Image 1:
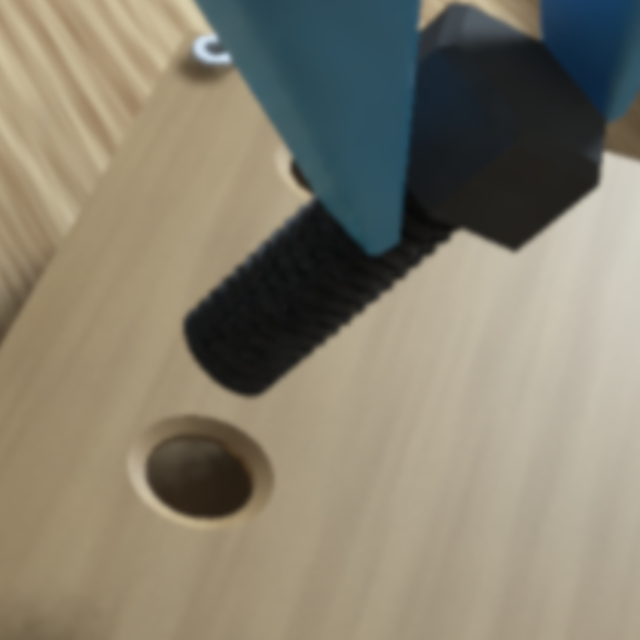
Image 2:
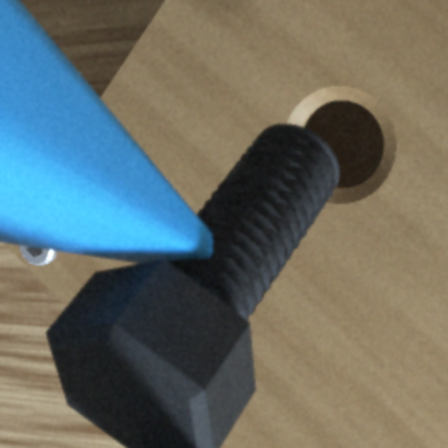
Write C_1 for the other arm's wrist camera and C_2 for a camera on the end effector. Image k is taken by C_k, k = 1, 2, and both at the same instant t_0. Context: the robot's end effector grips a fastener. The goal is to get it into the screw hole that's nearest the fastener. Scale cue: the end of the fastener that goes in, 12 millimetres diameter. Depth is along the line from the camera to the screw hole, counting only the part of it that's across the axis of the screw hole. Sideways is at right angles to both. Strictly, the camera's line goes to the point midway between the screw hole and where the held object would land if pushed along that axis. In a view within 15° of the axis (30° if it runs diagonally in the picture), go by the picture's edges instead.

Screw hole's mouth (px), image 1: (200, 470)
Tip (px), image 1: (224, 353)
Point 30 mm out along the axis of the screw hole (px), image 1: (254, 283)
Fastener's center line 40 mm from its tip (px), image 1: (517, 96)
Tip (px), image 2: (297, 161)
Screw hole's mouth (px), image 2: (338, 146)
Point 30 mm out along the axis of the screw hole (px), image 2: (259, 180)
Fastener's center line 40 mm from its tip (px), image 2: (133, 389)
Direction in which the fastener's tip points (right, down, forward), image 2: [0.49, -0.68, 0.54]
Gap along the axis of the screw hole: 19.0 mm
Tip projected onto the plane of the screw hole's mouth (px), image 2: (343, 141)
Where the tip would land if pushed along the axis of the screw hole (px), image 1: (192, 466)
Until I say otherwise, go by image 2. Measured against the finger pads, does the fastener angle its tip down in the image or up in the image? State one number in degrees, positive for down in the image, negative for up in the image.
-44
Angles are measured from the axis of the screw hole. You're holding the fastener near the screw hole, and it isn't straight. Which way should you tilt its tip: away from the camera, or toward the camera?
away
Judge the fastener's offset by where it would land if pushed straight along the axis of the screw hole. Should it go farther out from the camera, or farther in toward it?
Farther out from the camera, 0.9 mm.
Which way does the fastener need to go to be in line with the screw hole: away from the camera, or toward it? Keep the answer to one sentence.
It needs to go away from the camera.
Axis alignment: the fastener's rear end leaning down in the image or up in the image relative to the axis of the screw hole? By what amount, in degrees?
Down, 22°
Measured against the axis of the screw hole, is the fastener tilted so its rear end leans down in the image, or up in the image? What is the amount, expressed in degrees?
Down, 22°
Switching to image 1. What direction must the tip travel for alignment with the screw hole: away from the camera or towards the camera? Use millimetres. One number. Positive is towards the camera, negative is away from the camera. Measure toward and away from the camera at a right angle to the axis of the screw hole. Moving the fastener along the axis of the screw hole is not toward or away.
0.2
